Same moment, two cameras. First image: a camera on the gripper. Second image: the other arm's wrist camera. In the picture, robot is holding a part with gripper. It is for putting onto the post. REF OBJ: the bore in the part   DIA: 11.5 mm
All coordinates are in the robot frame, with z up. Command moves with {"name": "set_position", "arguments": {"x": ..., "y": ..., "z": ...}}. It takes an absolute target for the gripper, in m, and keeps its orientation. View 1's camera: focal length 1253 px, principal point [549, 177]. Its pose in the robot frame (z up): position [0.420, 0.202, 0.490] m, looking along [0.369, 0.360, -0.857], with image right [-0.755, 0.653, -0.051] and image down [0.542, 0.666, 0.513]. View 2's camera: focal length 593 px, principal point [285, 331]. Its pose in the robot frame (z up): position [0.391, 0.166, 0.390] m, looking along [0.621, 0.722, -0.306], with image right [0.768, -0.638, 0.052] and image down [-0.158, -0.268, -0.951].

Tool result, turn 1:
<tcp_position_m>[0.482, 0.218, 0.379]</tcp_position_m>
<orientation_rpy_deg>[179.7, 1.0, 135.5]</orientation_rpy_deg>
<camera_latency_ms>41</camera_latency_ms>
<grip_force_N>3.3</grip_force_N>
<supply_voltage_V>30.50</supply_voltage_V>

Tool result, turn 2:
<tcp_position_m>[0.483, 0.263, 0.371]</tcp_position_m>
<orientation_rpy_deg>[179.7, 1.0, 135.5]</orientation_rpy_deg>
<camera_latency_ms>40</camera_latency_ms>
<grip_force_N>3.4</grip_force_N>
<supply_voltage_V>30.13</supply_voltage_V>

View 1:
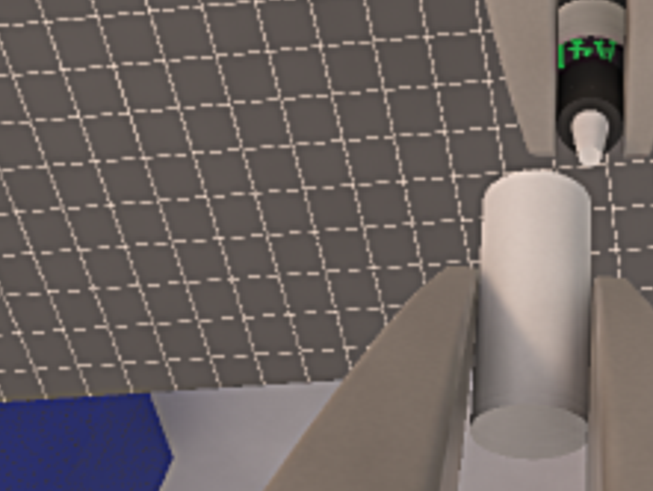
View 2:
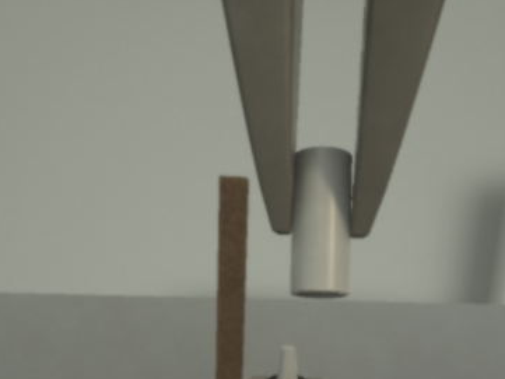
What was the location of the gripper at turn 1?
[0.482, 0.218, 0.379]
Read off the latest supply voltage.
30.13 V
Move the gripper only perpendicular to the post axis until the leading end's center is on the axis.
{"name": "set_position", "arguments": {"x": 0.479, "y": 0.268, "z": 0.371}}
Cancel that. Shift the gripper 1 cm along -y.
{"name": "set_position", "arguments": {"x": 0.483, "y": 0.253, "z": 0.371}}
